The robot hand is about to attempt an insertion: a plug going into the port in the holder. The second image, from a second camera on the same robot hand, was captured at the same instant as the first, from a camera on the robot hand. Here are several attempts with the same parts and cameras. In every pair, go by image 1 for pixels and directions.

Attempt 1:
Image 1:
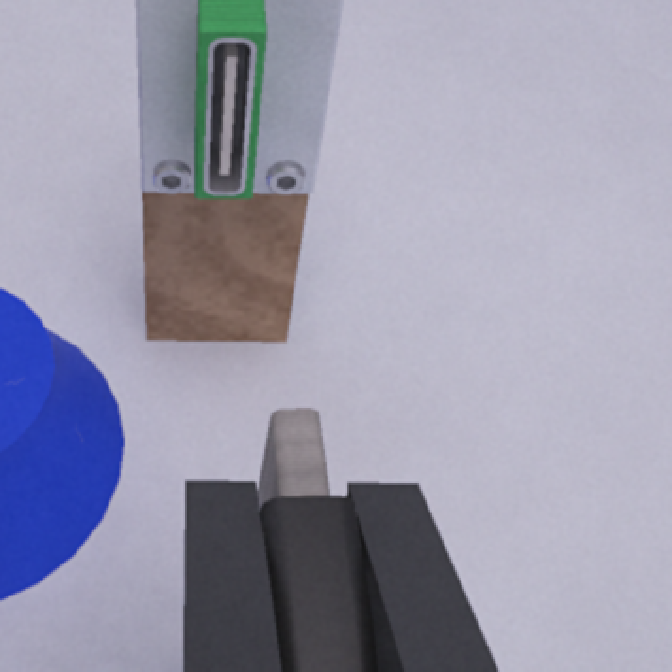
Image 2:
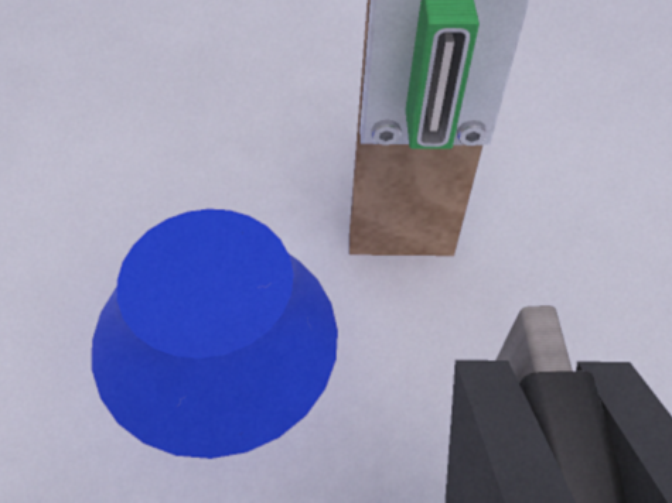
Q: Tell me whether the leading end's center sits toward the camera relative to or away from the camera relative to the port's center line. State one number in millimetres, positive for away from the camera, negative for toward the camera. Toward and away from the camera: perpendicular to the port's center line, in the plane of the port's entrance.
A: 0.8

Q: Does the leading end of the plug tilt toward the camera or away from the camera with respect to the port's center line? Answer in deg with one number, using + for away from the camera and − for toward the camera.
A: -4.0

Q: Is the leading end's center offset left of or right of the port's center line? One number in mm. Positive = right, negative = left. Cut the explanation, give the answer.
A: 4.6

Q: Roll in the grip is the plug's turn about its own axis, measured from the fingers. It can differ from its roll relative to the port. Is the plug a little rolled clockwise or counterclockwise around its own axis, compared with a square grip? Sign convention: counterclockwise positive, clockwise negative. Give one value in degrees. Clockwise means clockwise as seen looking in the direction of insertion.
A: -0.1

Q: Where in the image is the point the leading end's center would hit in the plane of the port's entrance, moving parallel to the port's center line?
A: (259, 124)

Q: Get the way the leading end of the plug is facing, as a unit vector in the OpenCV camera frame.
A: [-0.03, -0.79, 0.62]

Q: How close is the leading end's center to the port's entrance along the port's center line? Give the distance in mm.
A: 56.8 mm

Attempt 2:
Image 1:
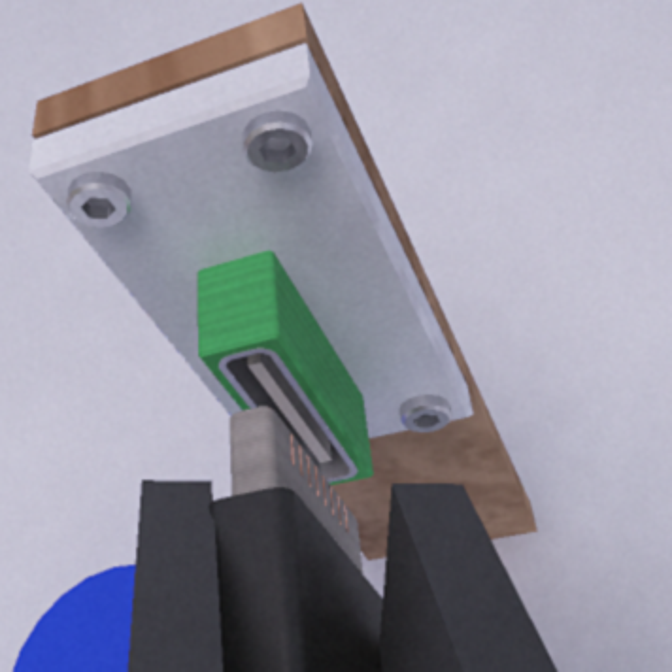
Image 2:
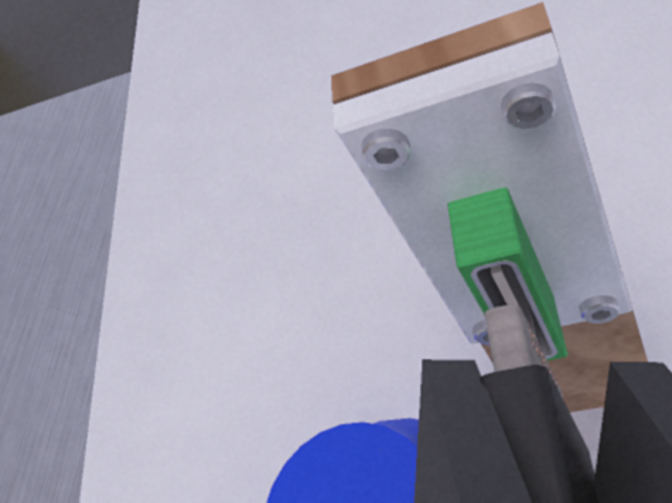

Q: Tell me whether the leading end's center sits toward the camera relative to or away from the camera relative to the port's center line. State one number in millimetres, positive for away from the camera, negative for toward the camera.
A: -0.1

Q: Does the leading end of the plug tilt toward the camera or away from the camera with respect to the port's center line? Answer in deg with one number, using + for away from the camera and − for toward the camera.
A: -0.1

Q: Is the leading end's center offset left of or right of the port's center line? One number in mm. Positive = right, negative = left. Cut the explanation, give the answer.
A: 0.1

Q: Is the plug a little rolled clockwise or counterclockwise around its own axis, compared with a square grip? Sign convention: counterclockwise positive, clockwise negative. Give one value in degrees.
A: 25.6

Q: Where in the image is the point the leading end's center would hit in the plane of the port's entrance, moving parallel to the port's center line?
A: (293, 421)

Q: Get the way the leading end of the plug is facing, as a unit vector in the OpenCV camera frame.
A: [0.01, -0.75, 0.67]

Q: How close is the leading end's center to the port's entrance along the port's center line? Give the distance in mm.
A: 6.4 mm

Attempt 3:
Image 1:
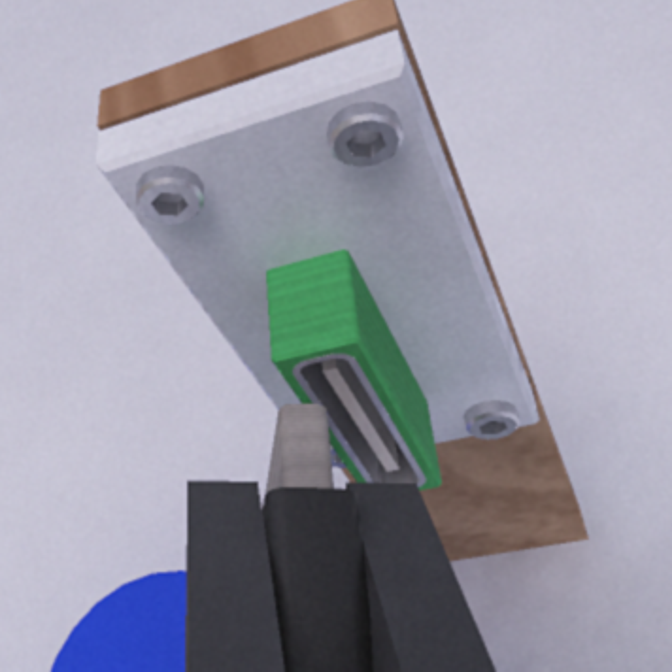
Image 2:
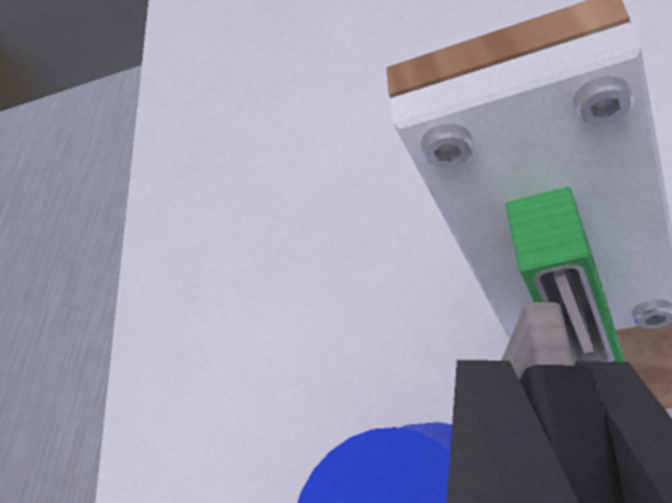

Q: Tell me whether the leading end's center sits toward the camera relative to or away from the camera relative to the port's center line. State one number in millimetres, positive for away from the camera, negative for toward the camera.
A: 2.8

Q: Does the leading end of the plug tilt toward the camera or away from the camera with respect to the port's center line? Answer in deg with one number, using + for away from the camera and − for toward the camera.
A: -0.3

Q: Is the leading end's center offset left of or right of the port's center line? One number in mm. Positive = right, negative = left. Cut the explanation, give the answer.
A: -8.7

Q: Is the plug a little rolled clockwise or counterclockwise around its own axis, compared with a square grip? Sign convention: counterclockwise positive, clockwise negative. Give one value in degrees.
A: 0.0

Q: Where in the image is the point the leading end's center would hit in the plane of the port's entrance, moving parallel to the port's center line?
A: (288, 447)

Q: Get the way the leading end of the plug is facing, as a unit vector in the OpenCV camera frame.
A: [0.02, -0.75, 0.66]

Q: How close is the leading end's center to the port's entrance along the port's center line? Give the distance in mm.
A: 3.0 mm

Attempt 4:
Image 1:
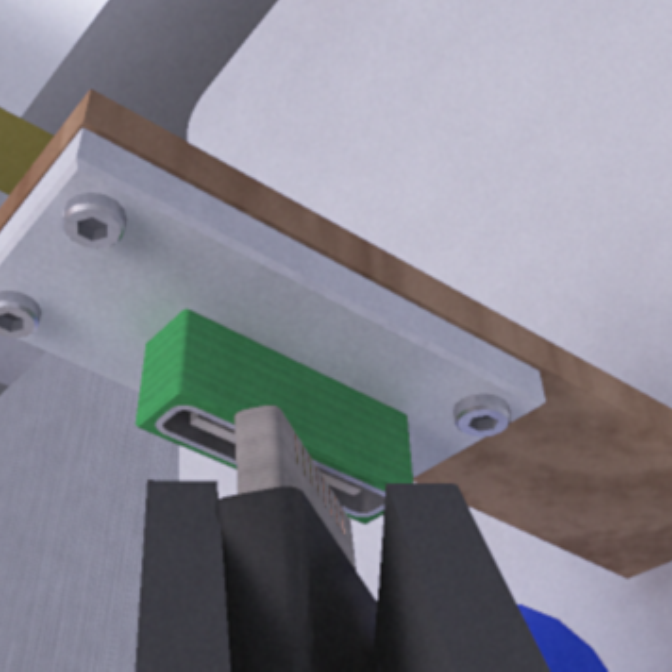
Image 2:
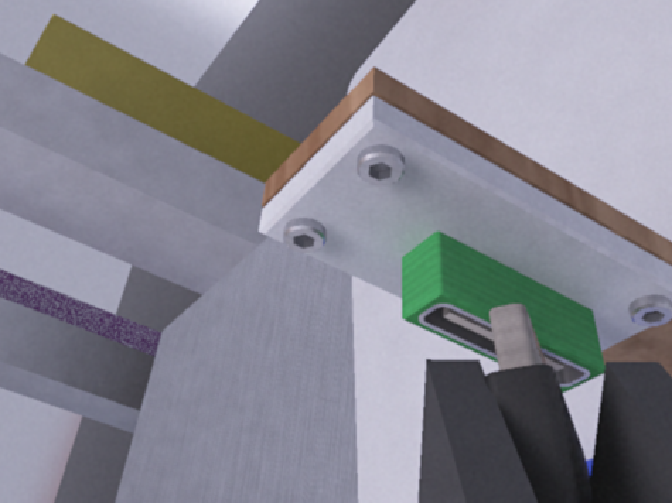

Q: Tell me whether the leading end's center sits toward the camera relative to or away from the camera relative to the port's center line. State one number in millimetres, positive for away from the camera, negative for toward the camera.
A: -2.7

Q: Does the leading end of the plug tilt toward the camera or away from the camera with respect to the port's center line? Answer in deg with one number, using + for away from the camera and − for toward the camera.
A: -3.1

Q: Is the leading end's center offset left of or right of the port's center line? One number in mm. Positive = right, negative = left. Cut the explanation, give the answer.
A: 2.2

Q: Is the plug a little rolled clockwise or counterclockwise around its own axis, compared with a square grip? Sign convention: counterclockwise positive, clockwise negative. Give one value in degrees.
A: 22.6

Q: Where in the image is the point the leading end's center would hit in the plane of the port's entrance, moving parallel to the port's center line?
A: (297, 452)

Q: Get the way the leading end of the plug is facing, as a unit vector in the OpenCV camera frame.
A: [0.01, -0.74, 0.67]

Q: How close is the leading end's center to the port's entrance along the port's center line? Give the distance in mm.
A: 2.5 mm
